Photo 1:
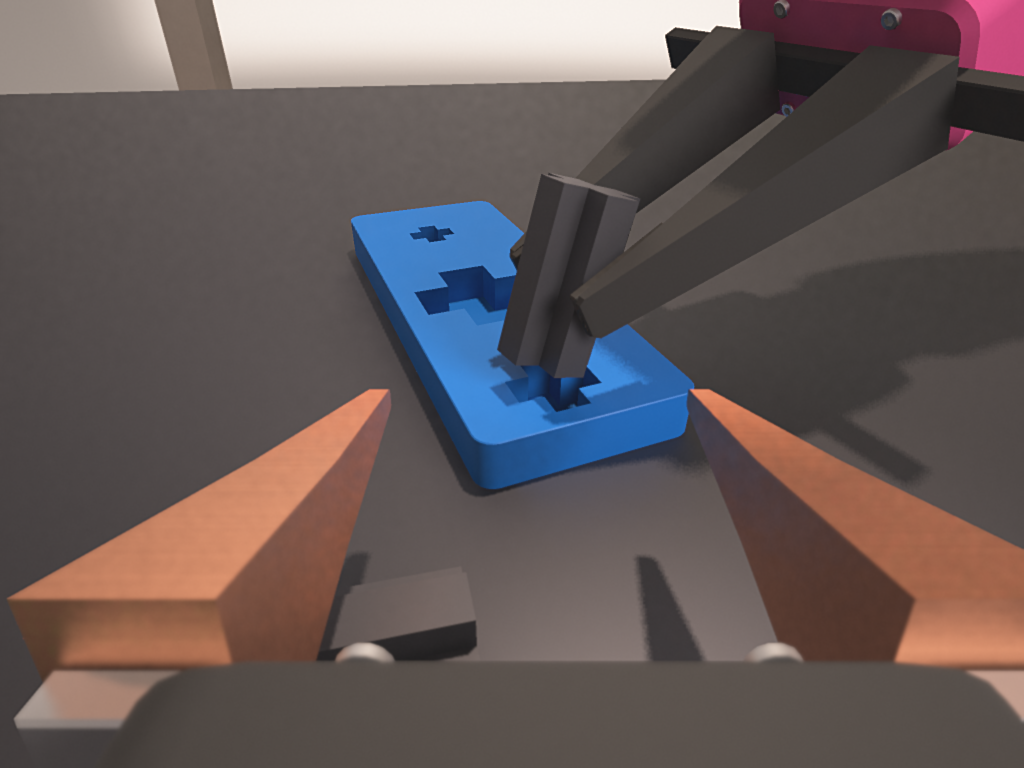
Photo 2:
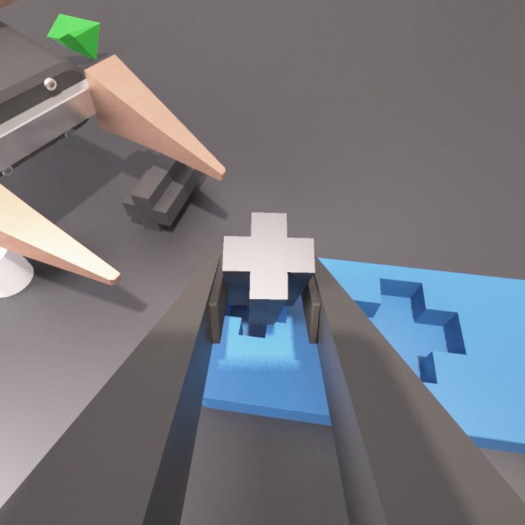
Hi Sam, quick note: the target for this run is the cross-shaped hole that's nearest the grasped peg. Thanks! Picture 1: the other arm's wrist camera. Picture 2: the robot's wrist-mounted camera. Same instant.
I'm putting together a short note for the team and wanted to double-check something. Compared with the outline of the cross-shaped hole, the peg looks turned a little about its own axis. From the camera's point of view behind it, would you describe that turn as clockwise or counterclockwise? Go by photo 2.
Counterclockwise

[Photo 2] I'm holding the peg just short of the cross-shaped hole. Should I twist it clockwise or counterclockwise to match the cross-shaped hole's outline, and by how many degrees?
Clockwise, 8 degrees.

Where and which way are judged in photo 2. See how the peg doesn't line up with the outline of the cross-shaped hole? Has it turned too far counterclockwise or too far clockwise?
counterclockwise

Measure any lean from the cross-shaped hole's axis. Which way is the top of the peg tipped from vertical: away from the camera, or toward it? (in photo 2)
toward

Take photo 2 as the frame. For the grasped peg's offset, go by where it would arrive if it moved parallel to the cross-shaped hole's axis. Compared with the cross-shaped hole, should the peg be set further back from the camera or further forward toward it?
Further forward

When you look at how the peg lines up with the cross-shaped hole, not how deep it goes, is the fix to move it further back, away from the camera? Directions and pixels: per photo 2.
No

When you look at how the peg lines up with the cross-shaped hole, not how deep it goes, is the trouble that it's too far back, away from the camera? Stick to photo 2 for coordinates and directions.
Yes

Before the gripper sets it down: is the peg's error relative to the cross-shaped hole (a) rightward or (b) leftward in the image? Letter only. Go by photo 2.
a

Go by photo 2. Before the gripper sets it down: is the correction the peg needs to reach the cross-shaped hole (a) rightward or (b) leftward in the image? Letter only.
b

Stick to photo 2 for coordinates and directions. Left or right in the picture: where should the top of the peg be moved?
Left
